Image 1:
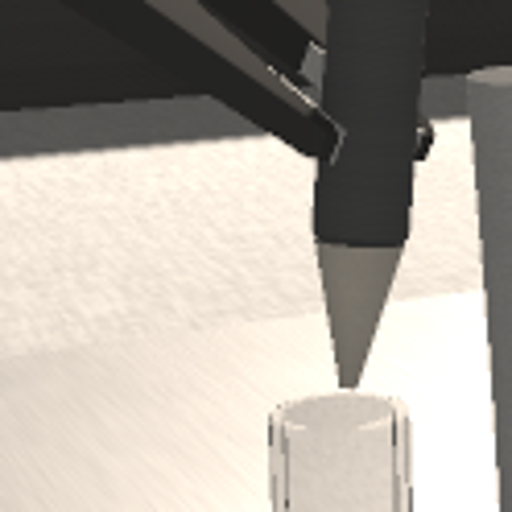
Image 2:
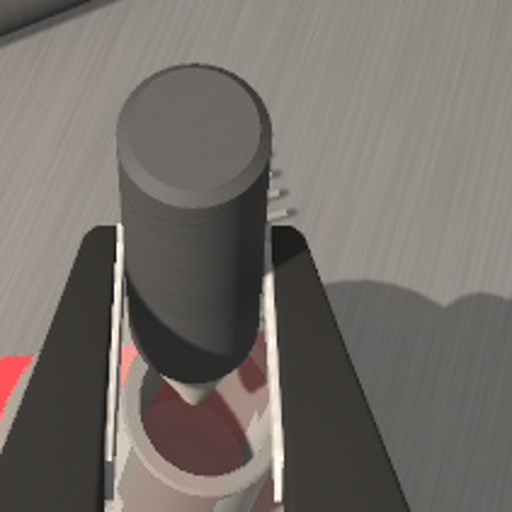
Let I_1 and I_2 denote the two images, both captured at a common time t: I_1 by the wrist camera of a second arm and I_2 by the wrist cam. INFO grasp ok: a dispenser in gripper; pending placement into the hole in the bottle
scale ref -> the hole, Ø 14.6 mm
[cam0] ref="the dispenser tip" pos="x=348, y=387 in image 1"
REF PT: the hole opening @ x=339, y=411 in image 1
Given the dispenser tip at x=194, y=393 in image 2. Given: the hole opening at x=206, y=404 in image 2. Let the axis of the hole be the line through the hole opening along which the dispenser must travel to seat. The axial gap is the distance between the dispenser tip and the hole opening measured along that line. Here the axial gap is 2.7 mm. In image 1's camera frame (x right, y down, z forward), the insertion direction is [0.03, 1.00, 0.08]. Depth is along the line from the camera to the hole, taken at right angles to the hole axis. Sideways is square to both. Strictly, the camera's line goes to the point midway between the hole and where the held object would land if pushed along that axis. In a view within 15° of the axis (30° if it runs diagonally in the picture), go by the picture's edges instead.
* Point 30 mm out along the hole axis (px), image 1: x=331, y=182
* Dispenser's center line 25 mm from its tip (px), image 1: x=363, y=195
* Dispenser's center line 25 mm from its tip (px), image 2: x=194, y=294
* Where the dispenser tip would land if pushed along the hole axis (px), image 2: x=190, y=402
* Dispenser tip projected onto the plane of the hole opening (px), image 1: x=349, y=408
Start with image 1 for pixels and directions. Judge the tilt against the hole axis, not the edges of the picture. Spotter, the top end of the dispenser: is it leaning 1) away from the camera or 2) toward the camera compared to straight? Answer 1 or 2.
1
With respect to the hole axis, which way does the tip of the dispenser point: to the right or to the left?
Left
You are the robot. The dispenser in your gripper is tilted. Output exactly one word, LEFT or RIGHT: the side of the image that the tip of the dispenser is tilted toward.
LEFT
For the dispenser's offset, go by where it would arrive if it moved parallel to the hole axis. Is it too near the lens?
No
